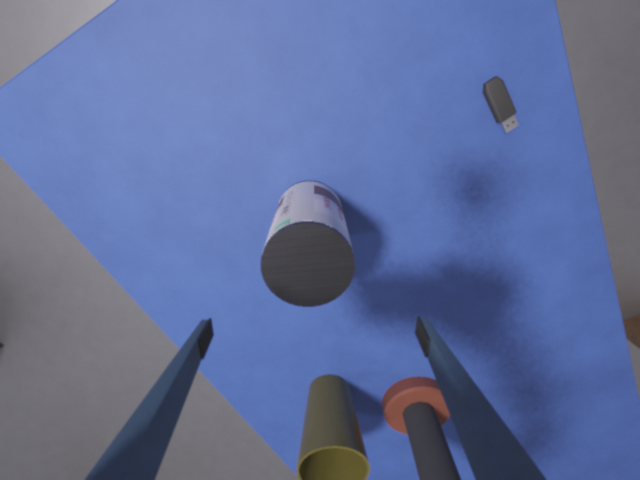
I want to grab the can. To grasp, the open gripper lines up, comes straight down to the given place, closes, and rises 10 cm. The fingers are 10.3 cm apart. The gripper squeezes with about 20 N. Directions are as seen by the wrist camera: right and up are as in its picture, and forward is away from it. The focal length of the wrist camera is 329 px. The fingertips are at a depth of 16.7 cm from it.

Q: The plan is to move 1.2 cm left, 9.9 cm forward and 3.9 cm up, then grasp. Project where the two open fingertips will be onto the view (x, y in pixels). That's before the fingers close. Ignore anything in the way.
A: (237, 246) and (364, 245)

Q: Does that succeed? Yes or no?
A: Yes
